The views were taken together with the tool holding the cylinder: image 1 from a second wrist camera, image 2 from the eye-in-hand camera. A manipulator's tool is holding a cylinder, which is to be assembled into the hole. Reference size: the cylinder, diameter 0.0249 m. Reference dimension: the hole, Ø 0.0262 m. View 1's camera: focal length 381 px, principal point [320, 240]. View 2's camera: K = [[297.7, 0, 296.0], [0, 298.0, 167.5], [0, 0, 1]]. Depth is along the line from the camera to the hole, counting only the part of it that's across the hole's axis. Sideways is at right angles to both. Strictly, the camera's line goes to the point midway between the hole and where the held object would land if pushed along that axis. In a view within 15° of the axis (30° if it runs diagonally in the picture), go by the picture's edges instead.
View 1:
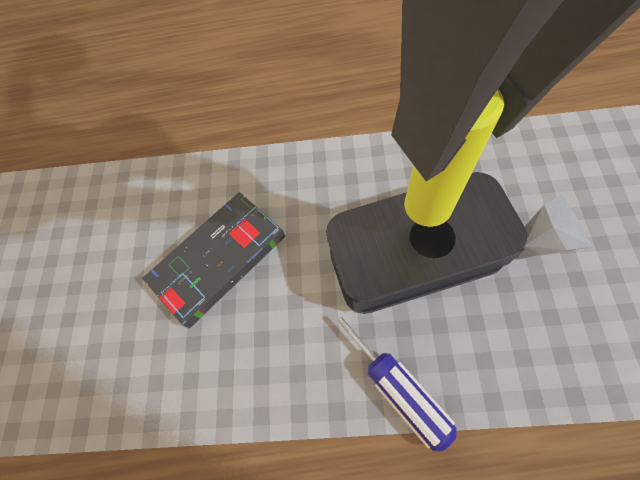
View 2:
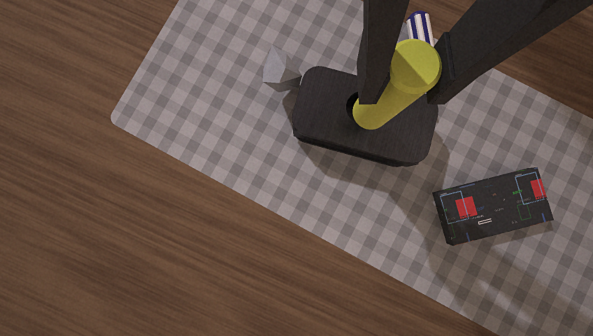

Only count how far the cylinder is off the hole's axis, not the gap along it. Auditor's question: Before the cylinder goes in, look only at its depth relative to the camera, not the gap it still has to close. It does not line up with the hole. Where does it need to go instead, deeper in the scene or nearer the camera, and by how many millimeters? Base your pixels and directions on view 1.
Nearer the camera, 5.3 mm

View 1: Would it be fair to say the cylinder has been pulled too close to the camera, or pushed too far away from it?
pushed
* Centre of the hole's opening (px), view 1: [432, 237]
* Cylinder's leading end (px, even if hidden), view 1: [427, 206]
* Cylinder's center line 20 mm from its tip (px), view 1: [434, 187]
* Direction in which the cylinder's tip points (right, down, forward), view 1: [0.09, 0.39, 0.92]
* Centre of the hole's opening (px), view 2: [362, 107]
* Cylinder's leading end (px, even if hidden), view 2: [369, 112]
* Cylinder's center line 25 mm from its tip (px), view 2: [379, 102]
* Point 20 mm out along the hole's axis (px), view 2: [368, 99]
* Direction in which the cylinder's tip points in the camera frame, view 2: [0.00, 0.07, 1.00]
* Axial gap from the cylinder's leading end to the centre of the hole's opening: 21.8 mm
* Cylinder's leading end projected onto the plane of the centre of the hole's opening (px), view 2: [363, 119]
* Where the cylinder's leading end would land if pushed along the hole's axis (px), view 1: [421, 224]

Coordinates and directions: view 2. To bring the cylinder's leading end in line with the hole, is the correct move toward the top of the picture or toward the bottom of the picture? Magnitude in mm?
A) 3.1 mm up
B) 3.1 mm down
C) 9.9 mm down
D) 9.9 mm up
D

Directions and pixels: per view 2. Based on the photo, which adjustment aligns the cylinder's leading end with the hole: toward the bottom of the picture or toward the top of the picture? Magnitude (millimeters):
Up, 9.9 mm

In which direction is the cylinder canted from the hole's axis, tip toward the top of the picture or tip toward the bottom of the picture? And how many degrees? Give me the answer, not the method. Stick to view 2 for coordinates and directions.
0°
